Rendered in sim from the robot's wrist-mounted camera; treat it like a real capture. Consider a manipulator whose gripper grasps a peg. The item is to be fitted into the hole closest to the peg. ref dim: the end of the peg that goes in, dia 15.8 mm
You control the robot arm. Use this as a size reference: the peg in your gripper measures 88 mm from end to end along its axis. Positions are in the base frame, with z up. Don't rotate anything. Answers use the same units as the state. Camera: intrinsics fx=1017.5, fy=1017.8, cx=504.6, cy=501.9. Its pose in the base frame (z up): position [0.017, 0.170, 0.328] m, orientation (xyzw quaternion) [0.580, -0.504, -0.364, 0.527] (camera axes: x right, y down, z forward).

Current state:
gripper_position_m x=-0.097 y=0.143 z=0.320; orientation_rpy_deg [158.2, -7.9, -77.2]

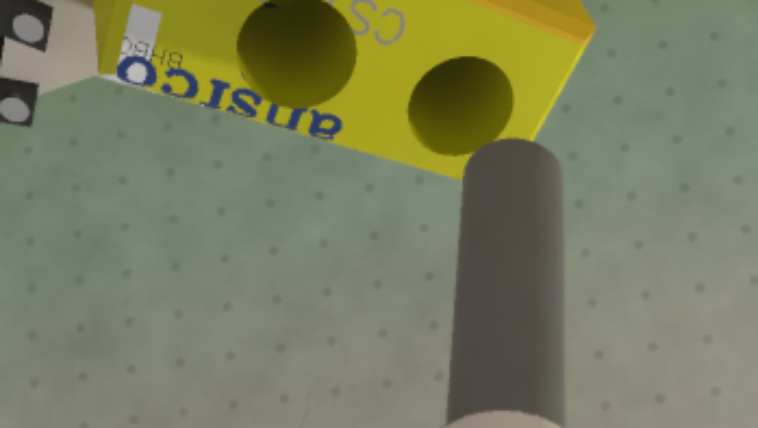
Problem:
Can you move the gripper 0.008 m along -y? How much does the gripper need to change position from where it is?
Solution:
x=0.000 y=-0.008 z=0.000
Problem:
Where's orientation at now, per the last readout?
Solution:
[158.2, -7.9, -77.2]
